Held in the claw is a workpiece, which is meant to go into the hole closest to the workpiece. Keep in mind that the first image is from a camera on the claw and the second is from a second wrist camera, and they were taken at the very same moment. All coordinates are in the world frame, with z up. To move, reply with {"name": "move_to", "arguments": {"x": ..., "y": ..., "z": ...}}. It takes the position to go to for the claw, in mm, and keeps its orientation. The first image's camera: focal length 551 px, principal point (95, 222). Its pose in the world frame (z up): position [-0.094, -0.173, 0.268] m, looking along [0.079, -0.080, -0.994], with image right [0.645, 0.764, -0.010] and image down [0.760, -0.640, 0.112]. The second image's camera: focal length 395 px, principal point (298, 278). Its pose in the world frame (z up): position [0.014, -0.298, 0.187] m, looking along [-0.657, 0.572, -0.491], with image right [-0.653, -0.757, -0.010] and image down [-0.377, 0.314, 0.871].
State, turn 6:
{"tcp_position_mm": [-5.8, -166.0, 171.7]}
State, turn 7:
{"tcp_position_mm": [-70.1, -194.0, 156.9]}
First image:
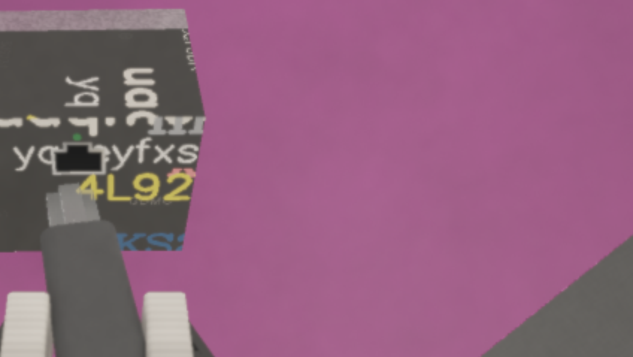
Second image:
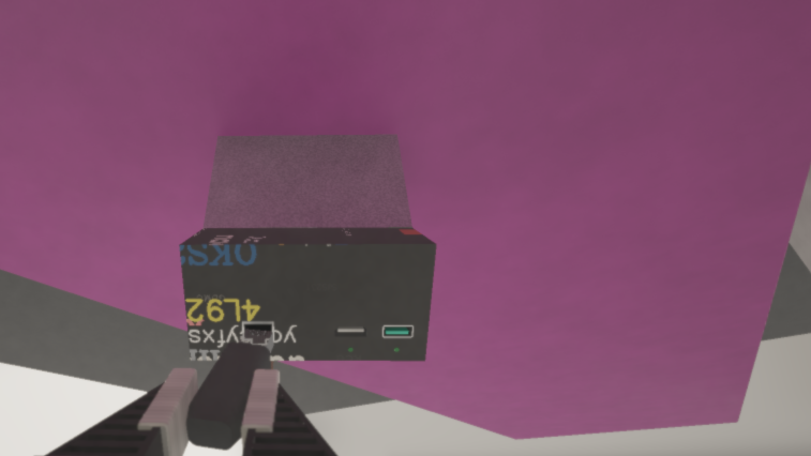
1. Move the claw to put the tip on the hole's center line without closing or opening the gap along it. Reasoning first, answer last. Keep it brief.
Now at [-70.1, -194.0, 156.9]
Move by [-0.2, 2.8, 1.8]
x: -70.1 - 0.2 = -70.3
y: -194.0 + 2.8 = -191.2
z: 156.9 + 1.8 = 158.7
Final answer: {"name": "move_to", "arguments": {"x": -70.3, "y": -191.2, "z": 158.7}}
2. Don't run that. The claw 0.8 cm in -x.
{"name": "move_to", "arguments": {"x": -78.1, "y": -194.0, "z": 156.9}}
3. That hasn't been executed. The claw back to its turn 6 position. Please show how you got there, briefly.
Now at [-70.1, -194.0, 156.9]
Move by [64.3, 28.0, 14.8]
x: -70.1 + 64.3 = -5.8
y: -194.0 + 28.0 = -166.0
z: 156.9 + 14.8 = 171.7
Final answer: {"name": "move_to", "arguments": {"x": -5.8, "y": -166.0, "z": 171.7}}
